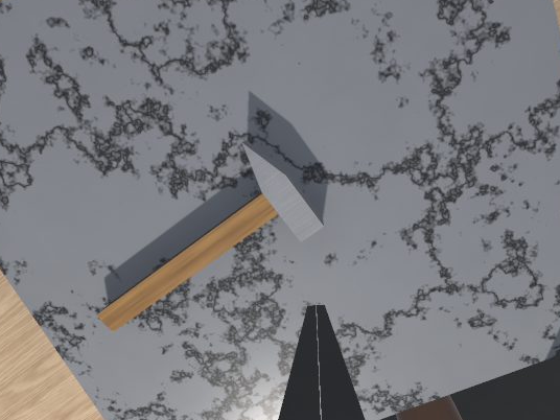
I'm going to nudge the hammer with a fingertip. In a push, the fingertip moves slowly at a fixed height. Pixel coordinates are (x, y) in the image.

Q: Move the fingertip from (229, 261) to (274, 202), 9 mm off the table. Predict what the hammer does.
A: It slides, and turns clockwise by about 30° (seen from above).
